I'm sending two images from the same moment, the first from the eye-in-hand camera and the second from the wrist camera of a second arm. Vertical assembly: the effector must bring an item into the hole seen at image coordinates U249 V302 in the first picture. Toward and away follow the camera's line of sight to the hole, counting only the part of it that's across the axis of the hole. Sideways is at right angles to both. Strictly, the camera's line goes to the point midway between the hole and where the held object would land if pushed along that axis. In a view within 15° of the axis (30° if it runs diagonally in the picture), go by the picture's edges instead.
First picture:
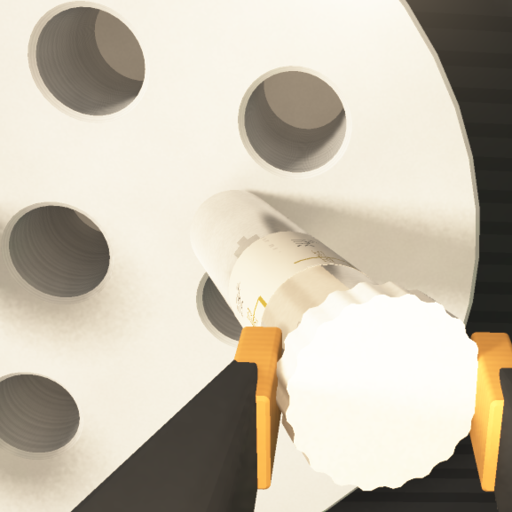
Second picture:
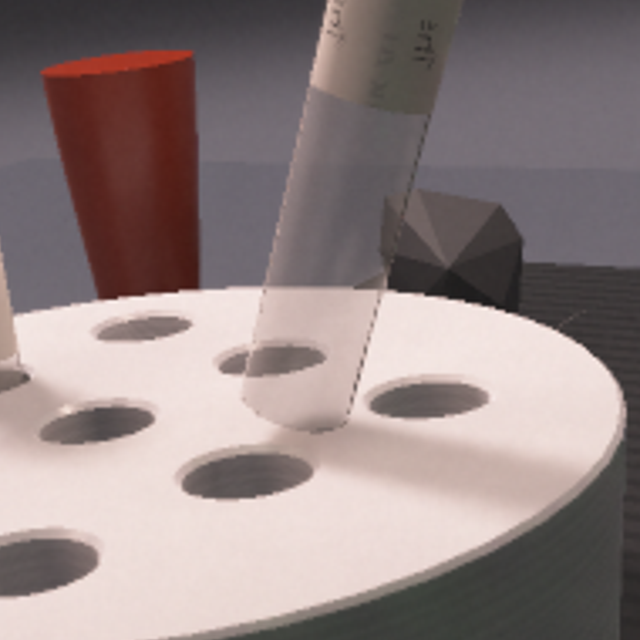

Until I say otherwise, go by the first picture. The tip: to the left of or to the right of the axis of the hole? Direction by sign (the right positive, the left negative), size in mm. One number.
-9.3
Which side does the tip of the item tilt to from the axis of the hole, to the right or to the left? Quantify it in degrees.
left, 13°
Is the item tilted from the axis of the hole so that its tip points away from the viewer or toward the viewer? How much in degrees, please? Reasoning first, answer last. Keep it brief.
Tip at (234, 233)
50 mm back along its center line: (275, 276)
If it were straight, that would be at (204, 310)
The difference has a component of 48.8 px toward the viewer
At about 4.43 px/mm, that's 48.8 / 4.43 = 11.0 mm
Its rear end leans asin(11.0 / 50) = 13° that way, so its tip points away from the viewer
=> away, 13°
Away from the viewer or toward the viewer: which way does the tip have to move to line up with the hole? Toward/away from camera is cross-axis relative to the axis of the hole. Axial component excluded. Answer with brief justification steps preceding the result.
The first picture: tip at (234, 233), hole at (249, 302)
The second picture: tip at (293, 410), hole at (246, 470)
Let g be the gap along the axis, d the offset away from the first picture's camera, and s the offset to the right in the first picture
s ≈ -9.3 mm
In the first picture it looks -16.4 mm out along the axis: 0.4 g + 0.91 d + 0.04 s = -16.4
In the second picture it looks 10.9 mm out along the axis: 0.93 g - 0.2 d - 0.3 s = 10.9
Solving: g = 4.5 mm, d = -19.6 mm
=> away
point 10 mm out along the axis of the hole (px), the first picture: (245, 317)
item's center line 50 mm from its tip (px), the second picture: (356, 156)
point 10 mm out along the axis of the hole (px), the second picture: (240, 420)
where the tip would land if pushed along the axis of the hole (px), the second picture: (295, 431)
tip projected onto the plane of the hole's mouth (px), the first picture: (236, 227)
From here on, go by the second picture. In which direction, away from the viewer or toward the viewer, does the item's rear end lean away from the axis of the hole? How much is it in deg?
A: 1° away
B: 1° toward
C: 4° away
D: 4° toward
D
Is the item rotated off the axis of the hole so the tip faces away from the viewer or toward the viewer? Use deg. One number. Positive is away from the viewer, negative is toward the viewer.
4
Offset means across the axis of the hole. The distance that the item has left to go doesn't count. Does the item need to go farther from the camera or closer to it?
Closer to the camera, by 18.9 mm.
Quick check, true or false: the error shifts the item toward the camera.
False
